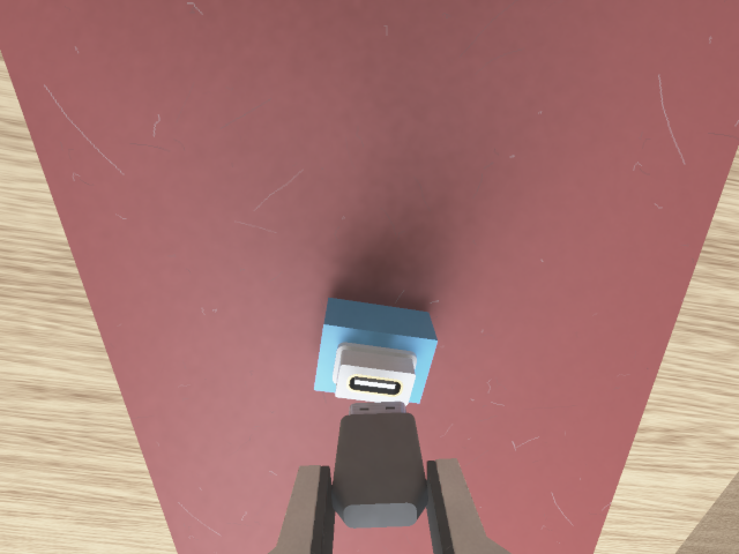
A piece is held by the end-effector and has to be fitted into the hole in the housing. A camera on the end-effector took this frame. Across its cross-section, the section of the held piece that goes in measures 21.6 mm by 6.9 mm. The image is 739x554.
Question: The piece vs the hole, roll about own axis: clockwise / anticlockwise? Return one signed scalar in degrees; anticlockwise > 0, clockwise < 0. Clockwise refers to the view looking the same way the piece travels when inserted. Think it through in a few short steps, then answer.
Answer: Across its tip, its midline runs from (349, 411) to (405, 408)
Matched to the hole, that would run from (349, 405) to (405, 414)
So it's rolled about 13° anticlockwise
Final answer: +13

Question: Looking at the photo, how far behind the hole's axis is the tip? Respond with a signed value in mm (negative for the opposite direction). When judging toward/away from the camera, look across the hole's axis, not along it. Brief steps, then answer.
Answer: Tip at (377, 409), hole at (375, 385)
Gap along the axis ≈ 17.1 mm
Pushed straight in, it lands at (376, 380)
Its miss has a component of 5.2 px toward the viewer
Scale that way ≈ 1.89 px/mm
Offset = 5.2 / 1.89 = 2.8 mm
Final answer: -2.8

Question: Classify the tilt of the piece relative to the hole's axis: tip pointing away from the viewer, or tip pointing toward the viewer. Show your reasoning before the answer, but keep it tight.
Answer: Tip at (377, 409)
30 mm back along its center line: (378, 465)
If it were straight, that would be at (381, 479)
The difference has a component of 12.3 px toward the viewer
At about 2.28 px/mm, that's 12.3 / 2.28 = 5.4 mm
Its tail end leans asin(5.4 / 30) = 10° that way, so its tip points away from the viewer
Final answer: Away
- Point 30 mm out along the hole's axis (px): (377, 442)
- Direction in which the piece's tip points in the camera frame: [0.01, -0.24, 0.97]
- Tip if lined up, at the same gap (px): (376, 415)
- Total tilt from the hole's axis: 10°
